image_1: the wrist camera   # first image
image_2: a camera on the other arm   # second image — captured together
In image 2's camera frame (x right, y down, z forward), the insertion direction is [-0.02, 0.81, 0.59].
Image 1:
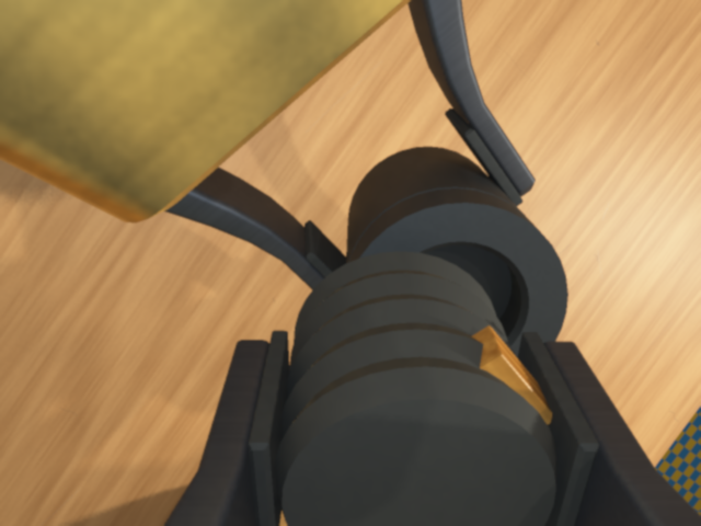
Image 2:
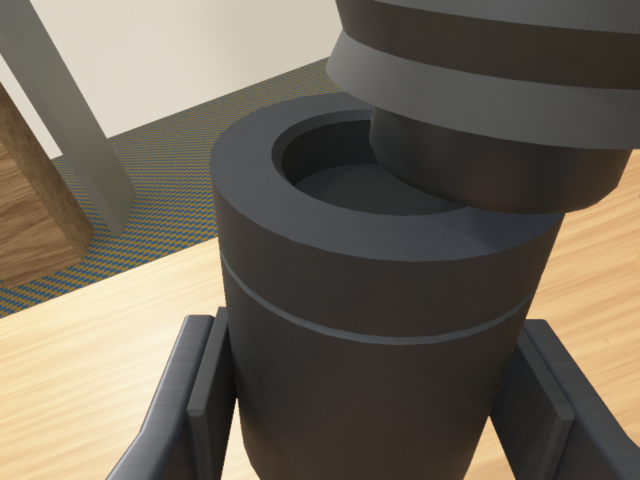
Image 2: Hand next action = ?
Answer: Swing the held insert's tail end 4° closer to the camera, pivoting on its tip. Move the held insert 8 mm left and 4 mm farther from the camera. Then push it straight in.
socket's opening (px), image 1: (455, 310)
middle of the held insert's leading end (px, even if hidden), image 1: (392, 316)
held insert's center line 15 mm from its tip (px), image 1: (402, 393)
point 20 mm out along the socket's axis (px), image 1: (488, 402)
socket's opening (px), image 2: (385, 152)
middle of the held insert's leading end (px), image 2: (485, 159)
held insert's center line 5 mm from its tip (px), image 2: (502, 92)
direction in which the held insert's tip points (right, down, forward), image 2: [-0.06, 0.84, 0.53]
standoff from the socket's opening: 2 mm
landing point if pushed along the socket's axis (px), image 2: (478, 187)
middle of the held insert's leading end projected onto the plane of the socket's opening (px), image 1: (390, 308)
